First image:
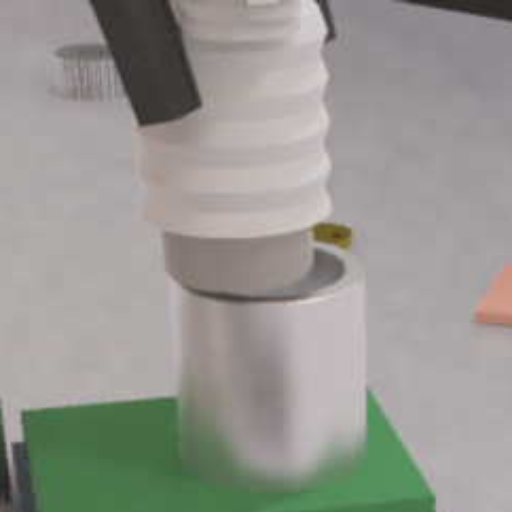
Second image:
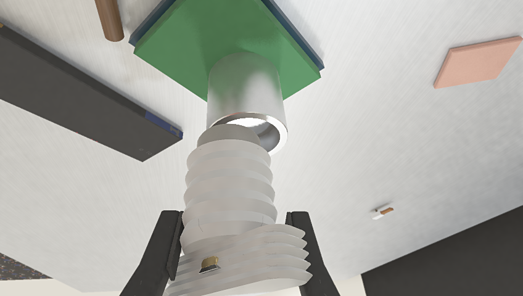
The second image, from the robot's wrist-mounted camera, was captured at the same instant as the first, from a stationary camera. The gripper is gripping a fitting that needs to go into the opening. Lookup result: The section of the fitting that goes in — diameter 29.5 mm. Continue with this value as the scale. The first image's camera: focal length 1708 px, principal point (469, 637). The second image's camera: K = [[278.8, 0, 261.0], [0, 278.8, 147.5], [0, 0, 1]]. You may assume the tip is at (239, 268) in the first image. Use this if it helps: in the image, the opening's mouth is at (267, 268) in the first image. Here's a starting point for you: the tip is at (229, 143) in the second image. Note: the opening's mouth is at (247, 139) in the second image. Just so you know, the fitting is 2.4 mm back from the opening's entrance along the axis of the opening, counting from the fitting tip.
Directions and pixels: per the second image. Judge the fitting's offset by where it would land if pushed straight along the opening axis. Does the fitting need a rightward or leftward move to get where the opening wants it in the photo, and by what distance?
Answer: Rightward, 8.7 mm
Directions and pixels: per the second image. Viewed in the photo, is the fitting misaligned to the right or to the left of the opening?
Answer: Left
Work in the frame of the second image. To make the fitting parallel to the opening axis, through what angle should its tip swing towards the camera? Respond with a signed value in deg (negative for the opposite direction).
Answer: 1.1
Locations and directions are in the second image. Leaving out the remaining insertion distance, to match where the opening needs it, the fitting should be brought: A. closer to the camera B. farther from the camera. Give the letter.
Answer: B
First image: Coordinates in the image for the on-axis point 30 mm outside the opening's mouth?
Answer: (262, 118)
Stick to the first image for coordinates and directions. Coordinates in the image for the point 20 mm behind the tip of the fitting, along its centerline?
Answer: (233, 167)
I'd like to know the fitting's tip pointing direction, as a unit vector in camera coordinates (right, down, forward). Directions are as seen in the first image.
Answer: [-0.02, 0.86, 0.51]
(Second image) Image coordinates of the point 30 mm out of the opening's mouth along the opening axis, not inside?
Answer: (250, 197)
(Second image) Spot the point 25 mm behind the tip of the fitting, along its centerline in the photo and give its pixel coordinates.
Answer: (230, 190)
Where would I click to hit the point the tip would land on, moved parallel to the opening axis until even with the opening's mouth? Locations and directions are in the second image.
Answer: (229, 138)
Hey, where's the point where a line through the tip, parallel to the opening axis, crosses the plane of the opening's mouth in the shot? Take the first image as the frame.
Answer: (239, 280)
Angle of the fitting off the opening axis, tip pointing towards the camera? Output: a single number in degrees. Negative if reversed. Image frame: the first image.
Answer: 1.0
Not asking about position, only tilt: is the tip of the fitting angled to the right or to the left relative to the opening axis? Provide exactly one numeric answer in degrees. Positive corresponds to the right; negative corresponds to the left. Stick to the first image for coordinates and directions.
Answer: 0.7
